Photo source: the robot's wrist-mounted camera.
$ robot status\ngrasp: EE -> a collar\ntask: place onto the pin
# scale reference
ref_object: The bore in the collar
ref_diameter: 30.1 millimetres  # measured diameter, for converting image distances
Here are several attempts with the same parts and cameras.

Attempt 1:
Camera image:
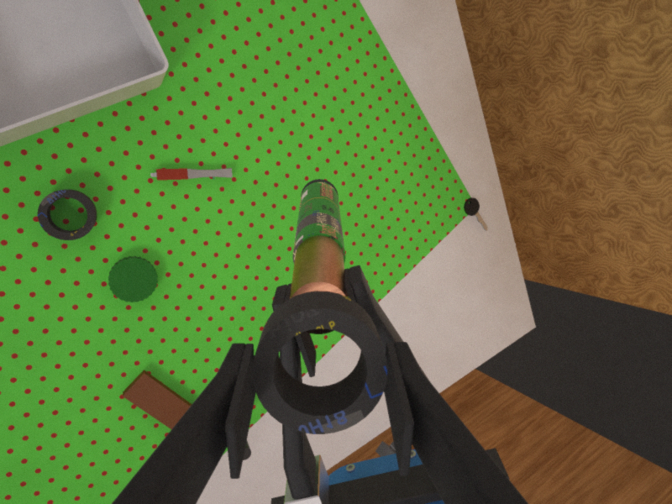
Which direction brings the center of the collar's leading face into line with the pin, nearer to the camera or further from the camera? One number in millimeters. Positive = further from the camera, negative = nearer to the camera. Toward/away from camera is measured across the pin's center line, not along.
-8.9

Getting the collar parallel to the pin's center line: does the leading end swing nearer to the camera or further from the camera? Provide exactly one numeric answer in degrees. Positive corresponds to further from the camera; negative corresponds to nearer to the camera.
-12
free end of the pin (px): (318, 308)

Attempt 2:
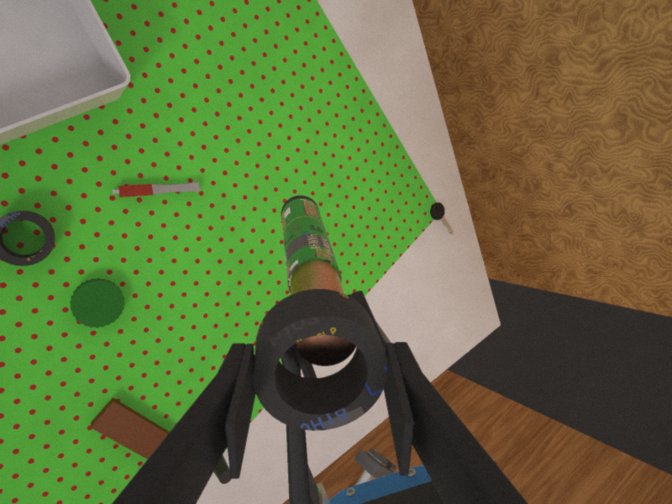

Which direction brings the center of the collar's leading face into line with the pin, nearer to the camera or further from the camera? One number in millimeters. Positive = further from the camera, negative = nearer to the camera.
+2.0

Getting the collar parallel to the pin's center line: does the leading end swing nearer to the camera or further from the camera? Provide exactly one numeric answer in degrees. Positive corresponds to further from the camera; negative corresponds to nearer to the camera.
-3
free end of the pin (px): (327, 340)

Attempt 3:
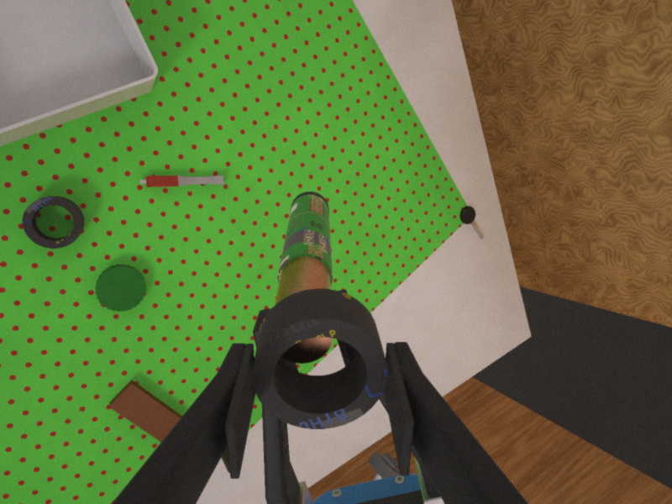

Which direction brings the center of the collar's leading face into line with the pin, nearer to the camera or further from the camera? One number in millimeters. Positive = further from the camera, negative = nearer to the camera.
-0.1

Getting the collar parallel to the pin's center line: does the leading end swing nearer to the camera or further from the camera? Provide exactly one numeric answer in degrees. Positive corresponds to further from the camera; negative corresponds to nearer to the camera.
0
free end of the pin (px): (301, 337)

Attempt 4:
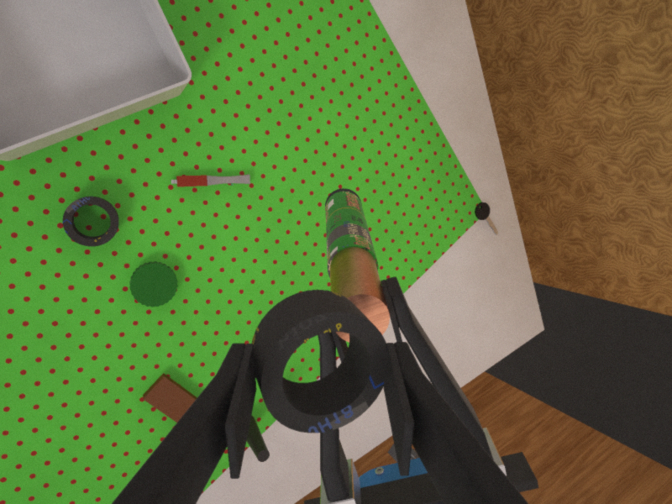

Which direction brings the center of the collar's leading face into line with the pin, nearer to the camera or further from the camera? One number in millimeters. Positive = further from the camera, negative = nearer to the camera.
+1.4

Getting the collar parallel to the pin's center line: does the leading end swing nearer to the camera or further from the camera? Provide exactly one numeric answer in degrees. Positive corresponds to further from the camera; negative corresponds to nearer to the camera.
-5
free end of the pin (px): (360, 319)

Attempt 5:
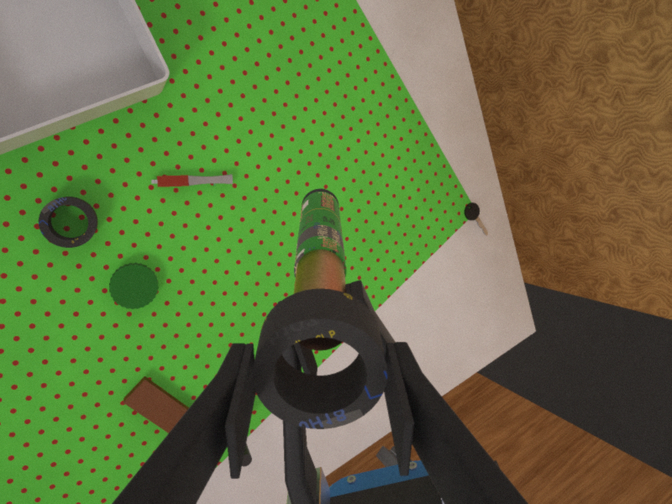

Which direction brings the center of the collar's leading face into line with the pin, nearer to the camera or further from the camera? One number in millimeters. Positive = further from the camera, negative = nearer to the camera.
0.0

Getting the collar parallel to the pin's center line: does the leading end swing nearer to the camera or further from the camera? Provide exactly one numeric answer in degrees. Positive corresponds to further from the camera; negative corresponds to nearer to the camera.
0
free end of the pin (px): (320, 325)
